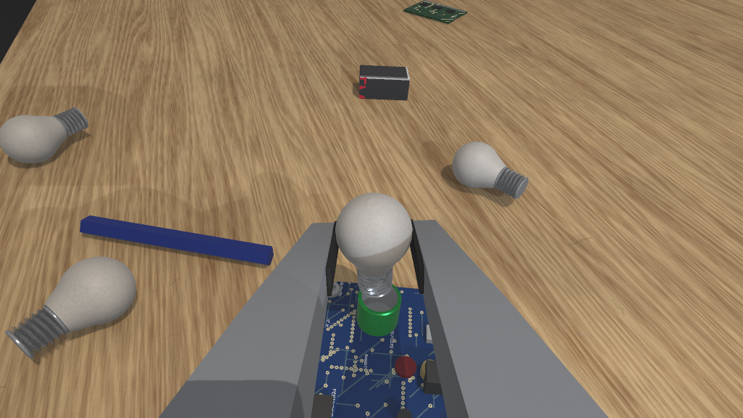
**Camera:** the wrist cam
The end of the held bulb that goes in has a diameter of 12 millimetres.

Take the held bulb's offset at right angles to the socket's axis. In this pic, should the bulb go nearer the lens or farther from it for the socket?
Nearer
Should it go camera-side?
Yes.
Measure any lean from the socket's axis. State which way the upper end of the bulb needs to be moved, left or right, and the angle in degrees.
Right, 5 degrees
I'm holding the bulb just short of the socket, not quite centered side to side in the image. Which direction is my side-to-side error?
Leftward.
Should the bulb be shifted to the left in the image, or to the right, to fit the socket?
It should be shifted to the right.
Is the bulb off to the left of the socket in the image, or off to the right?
It's off to the left.
